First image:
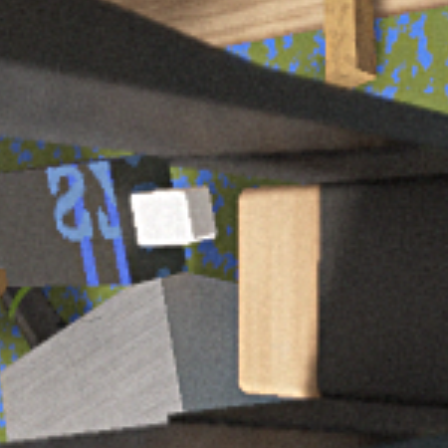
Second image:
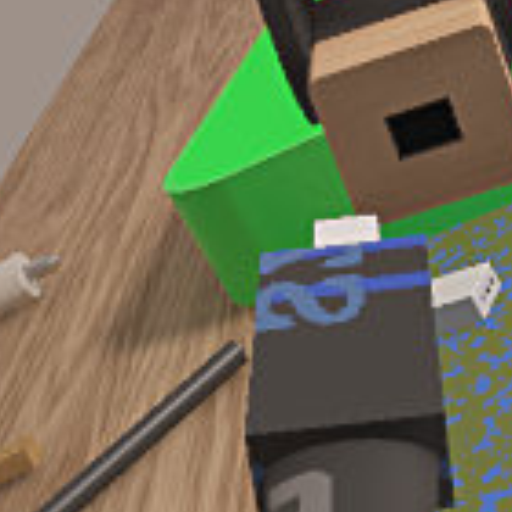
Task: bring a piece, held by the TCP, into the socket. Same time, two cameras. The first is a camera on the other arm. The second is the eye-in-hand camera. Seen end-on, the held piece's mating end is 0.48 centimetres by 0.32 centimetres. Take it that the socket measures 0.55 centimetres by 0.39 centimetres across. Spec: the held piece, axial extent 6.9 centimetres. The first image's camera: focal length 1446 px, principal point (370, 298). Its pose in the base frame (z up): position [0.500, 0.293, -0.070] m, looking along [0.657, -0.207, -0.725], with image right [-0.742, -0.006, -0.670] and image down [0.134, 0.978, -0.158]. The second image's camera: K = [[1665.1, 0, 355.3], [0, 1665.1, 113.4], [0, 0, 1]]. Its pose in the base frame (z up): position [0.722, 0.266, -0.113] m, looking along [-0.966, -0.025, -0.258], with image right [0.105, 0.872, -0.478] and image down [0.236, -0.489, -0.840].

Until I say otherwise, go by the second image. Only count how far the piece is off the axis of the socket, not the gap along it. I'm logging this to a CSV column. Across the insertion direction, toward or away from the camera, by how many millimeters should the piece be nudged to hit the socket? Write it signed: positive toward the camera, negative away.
2.4
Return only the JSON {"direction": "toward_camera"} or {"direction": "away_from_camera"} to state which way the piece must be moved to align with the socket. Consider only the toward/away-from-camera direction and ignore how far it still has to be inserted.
{"direction": "toward_camera"}
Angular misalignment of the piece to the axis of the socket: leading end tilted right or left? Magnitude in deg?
0 degrees
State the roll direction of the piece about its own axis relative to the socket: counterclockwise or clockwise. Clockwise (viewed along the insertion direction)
Clockwise
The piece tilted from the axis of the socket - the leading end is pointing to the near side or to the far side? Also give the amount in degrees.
1 degree to the near side
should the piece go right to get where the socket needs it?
yes
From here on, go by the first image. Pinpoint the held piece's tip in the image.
(200, 214)
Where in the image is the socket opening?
(308, 290)
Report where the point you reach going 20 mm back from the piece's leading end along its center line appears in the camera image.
(86, 221)
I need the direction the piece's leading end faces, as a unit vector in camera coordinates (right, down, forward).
[0.67, 0.01, -0.74]
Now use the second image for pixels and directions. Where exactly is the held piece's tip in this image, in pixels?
(348, 233)
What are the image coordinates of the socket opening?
(423, 128)
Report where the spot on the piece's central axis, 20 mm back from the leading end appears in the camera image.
(349, 365)
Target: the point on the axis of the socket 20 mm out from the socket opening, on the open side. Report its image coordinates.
(434, 225)
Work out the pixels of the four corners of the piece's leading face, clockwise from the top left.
(319, 221), (372, 215), (376, 246), (324, 252)
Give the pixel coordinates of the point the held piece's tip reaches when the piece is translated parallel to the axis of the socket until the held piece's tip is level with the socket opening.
(349, 157)
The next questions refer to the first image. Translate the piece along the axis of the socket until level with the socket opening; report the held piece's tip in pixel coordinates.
(312, 207)
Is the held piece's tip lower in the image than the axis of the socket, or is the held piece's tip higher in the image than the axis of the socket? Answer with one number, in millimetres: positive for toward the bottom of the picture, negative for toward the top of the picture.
-7.0
